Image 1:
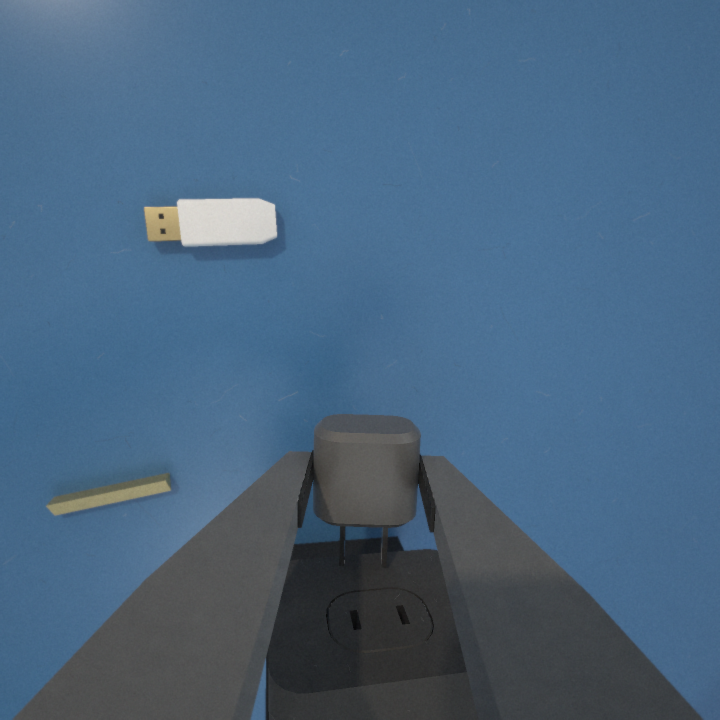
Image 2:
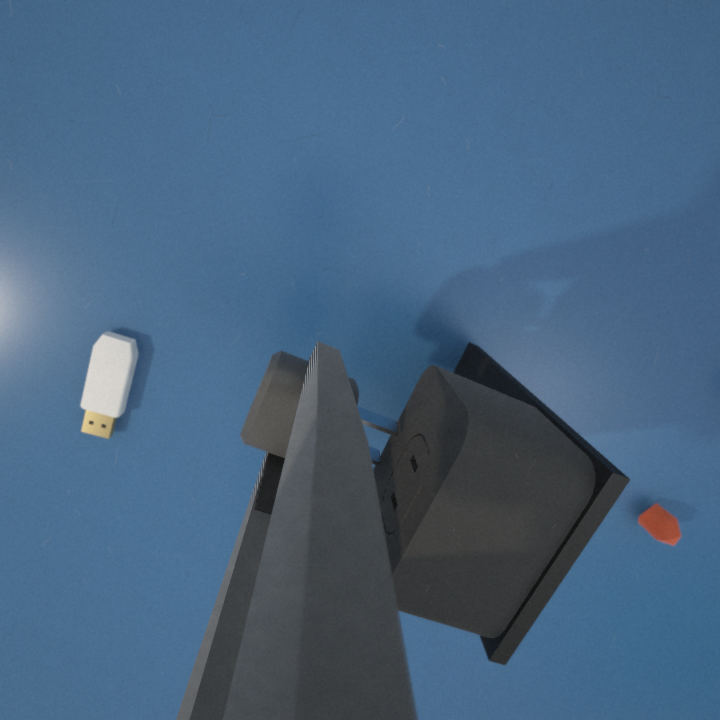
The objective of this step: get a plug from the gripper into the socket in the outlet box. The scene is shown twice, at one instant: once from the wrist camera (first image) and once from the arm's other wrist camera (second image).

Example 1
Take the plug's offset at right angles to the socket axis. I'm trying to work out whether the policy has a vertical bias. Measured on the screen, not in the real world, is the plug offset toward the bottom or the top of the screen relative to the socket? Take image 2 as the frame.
Top

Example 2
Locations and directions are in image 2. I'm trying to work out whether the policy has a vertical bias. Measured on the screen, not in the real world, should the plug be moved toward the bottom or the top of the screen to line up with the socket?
Bottom

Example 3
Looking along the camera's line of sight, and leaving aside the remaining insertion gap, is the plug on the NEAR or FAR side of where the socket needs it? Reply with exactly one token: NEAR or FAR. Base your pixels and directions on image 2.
FAR

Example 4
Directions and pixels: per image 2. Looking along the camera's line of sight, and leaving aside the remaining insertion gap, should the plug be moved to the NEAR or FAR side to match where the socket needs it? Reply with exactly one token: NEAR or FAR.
NEAR
